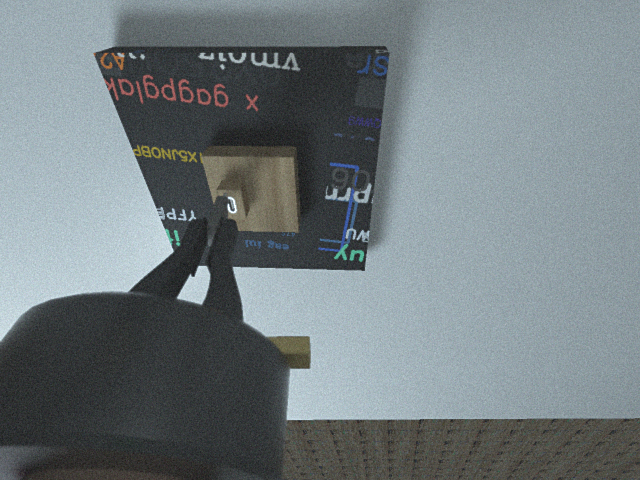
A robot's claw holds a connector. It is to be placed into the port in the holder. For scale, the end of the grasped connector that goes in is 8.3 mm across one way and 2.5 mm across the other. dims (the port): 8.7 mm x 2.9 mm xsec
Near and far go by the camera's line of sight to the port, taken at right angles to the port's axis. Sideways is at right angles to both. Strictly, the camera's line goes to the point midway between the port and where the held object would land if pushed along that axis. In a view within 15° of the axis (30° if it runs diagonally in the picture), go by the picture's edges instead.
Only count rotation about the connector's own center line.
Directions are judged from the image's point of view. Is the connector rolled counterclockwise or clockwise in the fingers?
Clockwise
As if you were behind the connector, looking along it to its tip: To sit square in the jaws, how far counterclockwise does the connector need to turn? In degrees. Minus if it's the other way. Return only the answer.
12
